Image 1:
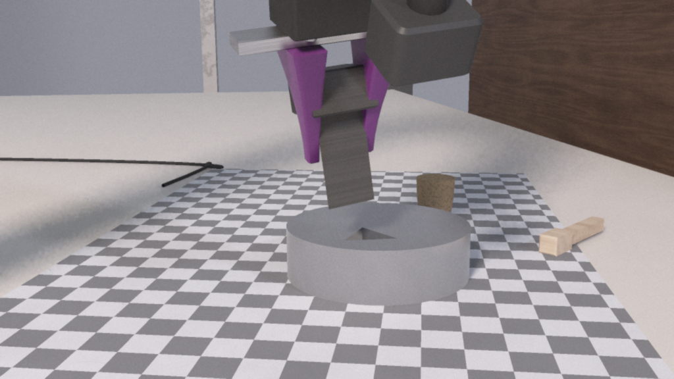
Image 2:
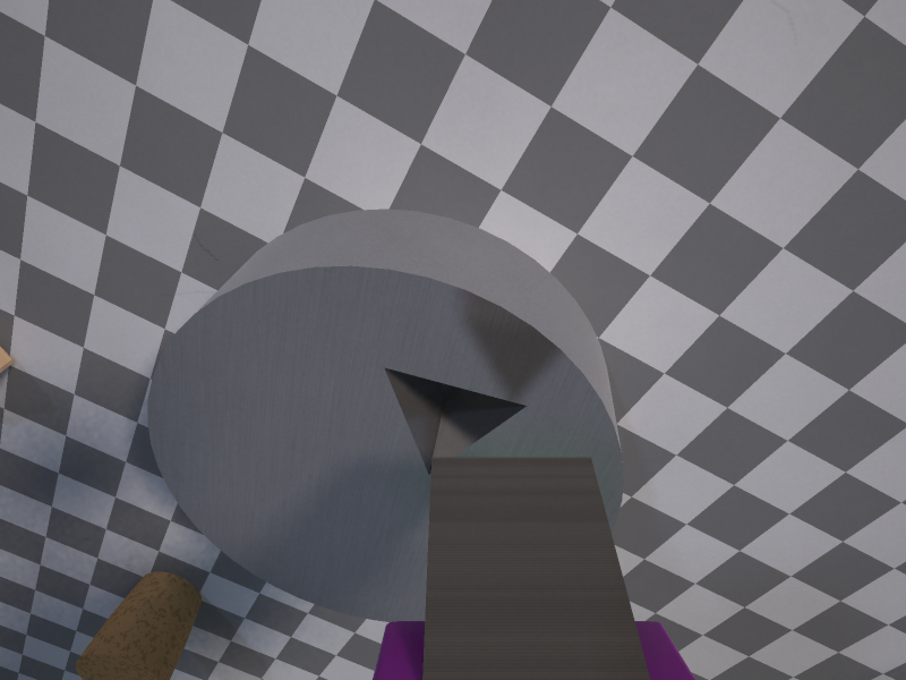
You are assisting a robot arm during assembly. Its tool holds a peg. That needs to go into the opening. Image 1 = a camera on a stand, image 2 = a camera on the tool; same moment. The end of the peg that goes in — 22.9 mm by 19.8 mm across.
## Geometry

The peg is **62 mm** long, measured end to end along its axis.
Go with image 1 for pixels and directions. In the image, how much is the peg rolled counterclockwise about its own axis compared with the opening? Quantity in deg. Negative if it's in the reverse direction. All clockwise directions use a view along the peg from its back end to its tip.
13
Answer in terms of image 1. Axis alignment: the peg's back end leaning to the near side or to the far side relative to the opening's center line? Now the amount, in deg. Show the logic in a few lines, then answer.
If it were straight, the peg would be seen about 77° from end-on
It's seen about 76° from end-on
Its back end leans 77 - 76 = 1° to the near side, so its tip points to the far side
Answer: 1° to the near side
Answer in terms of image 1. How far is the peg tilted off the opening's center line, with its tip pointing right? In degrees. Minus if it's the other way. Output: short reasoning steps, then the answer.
Tip at (346, 201)
50 mm back along its center line: (332, 95)
If it were straight, that would be at (346, 94)
The difference has a component of 13.8 px left
At about 2.2 px/mm, that's 13.8 / 2.2 = 6.3 mm
Its back end leans asin(6.3 / 50) = 7° that way, so its tip points right
Answer: 7
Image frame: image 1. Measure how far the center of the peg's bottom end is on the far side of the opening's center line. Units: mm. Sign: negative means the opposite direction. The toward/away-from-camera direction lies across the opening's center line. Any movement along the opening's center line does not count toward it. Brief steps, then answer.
Image 1: tip at (346, 201), opening at (367, 235)
Image 2: tip at (508, 488), opening at (446, 418)
Let g be the gap along the axis, d the offset away from image 1's camera, and s the offset to the right in image 1
s ≈ -10.0 mm
In image 1 it looks 15.6 mm out along the axis: 0.96 g + 0.27 d = 15.6
In image 2 it looks 8.4 mm out along the axis: 0.65 g + 0.74 d - 0.18 s = 8.4
Solving: g = 18.3 mm, d = -7.1 mm
Answer: -7.1
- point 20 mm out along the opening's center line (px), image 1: (367, 194)
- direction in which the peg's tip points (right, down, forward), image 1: [0.13, 0.97, 0.22]
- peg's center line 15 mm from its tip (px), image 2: (518, 578)
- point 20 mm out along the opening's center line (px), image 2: (428, 502)
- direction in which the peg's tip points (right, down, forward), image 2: [0.00, -0.56, 0.83]
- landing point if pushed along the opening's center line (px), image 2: (513, 411)
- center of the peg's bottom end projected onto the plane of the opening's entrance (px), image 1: (346, 239)
